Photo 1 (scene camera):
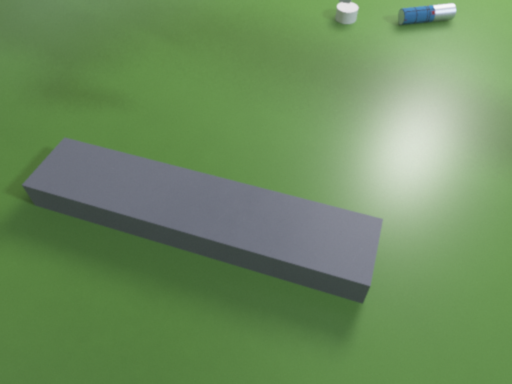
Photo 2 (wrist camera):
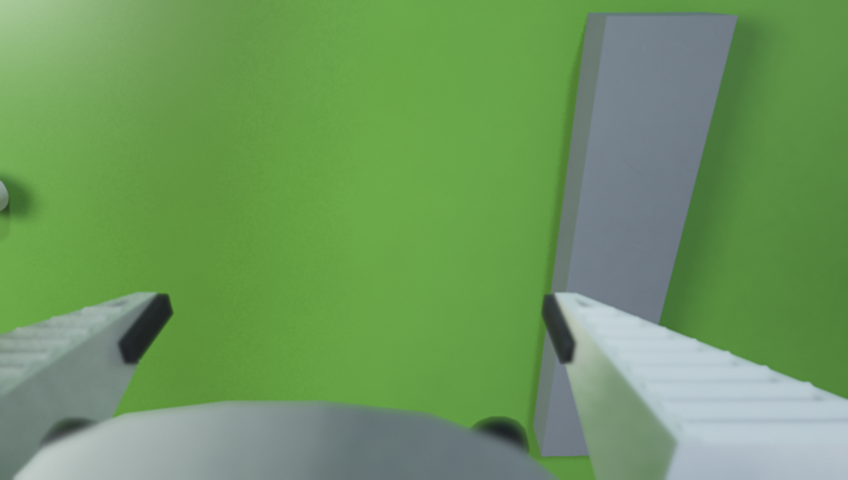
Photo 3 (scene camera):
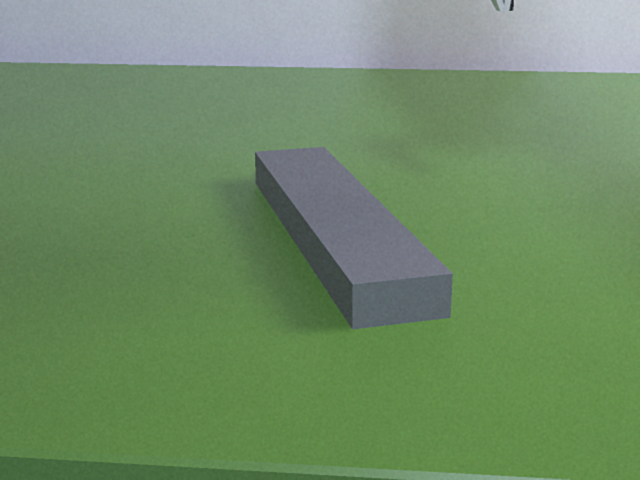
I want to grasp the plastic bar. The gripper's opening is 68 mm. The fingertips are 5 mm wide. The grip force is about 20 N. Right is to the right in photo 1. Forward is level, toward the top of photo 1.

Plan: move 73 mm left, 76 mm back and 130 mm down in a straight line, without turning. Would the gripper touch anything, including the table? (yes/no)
yes
